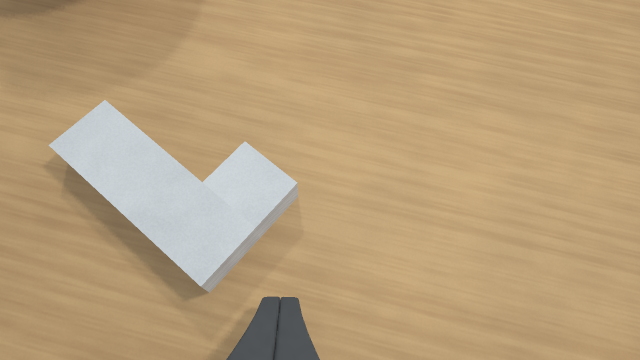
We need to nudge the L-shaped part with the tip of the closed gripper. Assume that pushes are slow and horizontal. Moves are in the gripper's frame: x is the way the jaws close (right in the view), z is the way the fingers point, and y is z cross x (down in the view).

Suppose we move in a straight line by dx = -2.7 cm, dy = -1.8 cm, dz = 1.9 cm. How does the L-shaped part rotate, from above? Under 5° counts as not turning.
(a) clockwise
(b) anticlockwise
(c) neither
c

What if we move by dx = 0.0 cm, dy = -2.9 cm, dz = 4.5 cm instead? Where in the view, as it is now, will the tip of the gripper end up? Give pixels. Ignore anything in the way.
(287, 177)

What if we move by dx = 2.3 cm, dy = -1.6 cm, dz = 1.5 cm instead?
(343, 242)
